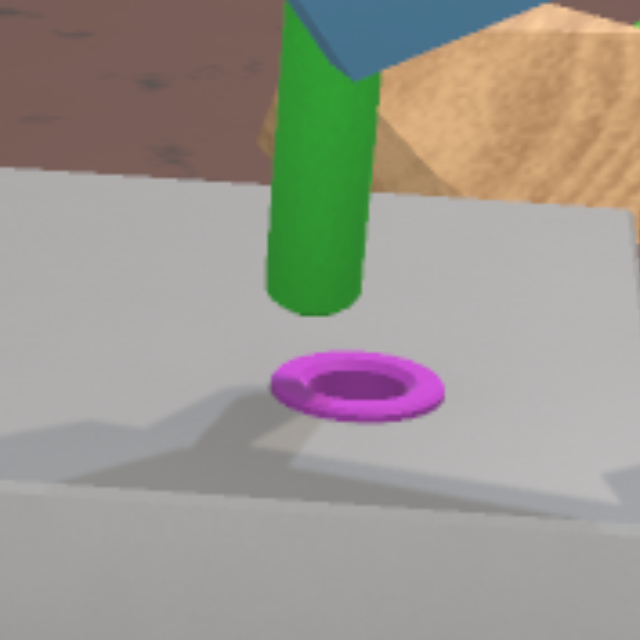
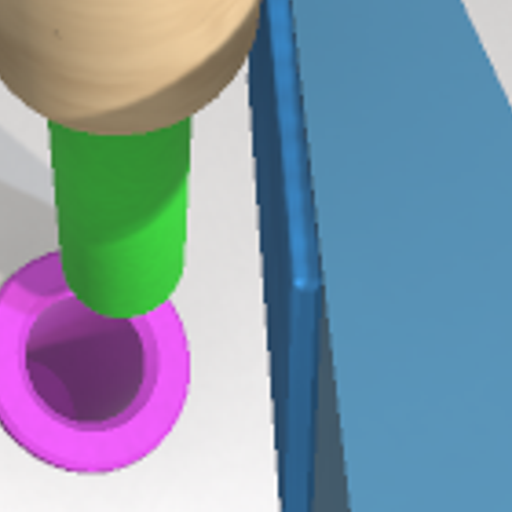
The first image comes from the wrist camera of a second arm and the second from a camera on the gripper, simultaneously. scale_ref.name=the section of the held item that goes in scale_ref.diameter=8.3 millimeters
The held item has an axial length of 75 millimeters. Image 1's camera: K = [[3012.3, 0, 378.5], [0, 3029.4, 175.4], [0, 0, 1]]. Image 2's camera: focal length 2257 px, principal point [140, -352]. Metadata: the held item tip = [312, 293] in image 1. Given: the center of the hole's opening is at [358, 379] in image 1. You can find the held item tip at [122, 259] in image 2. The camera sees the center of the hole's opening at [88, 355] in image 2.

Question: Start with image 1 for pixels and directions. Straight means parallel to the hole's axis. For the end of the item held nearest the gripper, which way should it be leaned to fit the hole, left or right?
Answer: left
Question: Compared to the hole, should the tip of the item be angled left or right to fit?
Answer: Right.
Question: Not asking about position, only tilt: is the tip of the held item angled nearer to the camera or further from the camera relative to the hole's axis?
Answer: Further
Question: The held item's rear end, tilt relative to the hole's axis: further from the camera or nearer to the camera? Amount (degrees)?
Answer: 18 degrees nearer
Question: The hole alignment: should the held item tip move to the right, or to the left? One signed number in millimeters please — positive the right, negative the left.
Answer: 4
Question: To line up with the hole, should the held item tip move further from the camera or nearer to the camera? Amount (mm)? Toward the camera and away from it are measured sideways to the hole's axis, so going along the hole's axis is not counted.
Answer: 0 mm
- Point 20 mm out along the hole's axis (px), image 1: [371, 155]
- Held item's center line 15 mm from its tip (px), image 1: [324, 147]
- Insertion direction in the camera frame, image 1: [-0.06, 0.96, 0.28]
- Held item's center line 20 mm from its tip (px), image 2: [120, 155]
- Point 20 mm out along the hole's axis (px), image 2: [184, 270]
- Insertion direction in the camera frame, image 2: [-0.31, 0.51, 0.80]
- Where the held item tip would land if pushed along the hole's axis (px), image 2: [89, 292]
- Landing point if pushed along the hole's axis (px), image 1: [308, 378]
